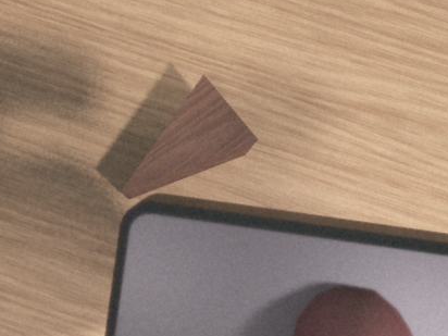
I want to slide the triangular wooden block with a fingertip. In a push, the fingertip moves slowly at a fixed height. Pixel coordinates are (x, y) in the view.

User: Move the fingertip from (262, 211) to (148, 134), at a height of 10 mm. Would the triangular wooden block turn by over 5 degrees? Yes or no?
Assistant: Yes
